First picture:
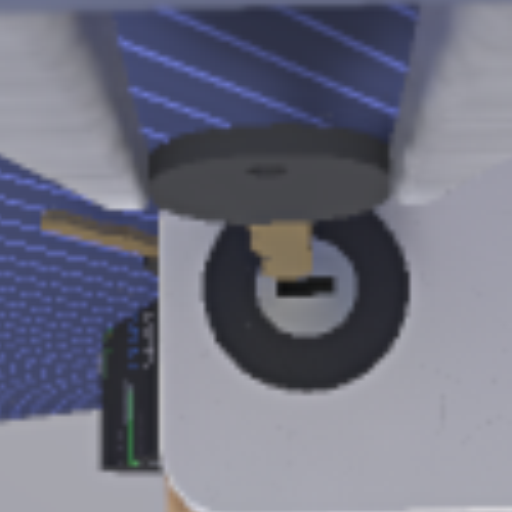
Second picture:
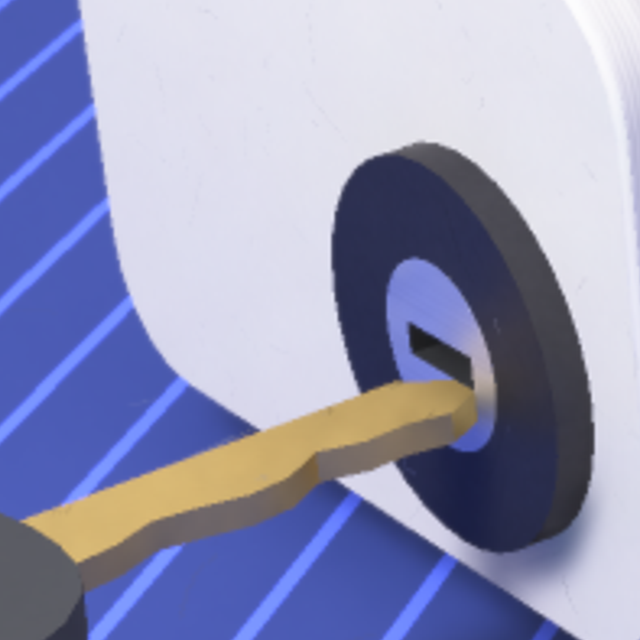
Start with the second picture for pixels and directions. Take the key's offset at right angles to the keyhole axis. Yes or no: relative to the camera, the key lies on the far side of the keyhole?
No

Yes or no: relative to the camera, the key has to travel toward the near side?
No

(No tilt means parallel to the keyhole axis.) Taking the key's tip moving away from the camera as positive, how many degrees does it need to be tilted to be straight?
-2°

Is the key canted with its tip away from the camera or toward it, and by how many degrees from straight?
Tip away from the camera, 2°

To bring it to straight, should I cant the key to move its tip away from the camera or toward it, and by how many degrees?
Tip toward the camera, 2°

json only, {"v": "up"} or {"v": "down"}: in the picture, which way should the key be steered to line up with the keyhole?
{"v": "up"}

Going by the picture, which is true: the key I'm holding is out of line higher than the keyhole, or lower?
lower
